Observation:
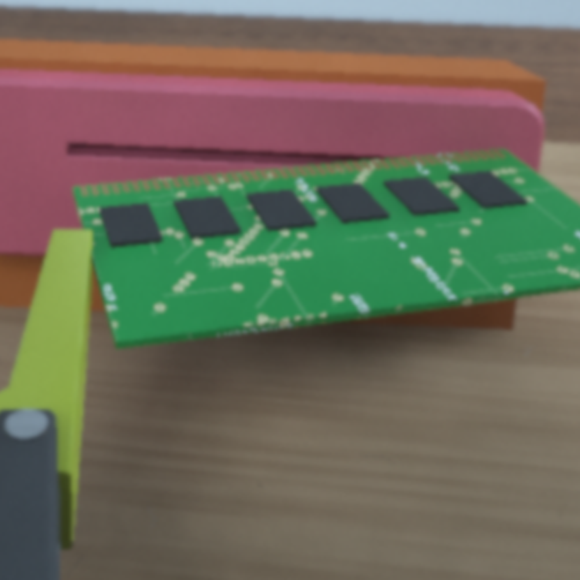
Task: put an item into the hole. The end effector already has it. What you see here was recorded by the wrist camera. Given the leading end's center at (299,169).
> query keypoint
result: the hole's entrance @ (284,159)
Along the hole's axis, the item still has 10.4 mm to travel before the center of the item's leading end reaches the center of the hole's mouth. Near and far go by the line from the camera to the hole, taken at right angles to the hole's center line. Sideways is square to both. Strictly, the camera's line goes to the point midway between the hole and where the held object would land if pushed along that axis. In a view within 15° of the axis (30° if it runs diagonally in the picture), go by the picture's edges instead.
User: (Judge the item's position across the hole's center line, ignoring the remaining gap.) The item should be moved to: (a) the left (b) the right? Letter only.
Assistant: a
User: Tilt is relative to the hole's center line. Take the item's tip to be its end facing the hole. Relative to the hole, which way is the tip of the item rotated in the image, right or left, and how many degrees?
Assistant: Left, 7.1 degrees
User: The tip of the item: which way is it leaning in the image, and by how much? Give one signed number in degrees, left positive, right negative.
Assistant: 7.1°
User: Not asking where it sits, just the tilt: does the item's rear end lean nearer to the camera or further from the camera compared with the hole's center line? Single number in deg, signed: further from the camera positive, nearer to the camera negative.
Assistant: 13.8
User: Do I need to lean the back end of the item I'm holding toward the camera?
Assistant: Yes.
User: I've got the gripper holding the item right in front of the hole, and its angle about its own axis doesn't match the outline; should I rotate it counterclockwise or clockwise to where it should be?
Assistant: Rotate it 2.2° clockwise.
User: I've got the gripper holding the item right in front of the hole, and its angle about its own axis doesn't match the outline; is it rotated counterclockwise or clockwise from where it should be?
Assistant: It's rotated 2.2° counterclockwise from where it should be.
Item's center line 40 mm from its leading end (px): (398,290)
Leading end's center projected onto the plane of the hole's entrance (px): (290,152)
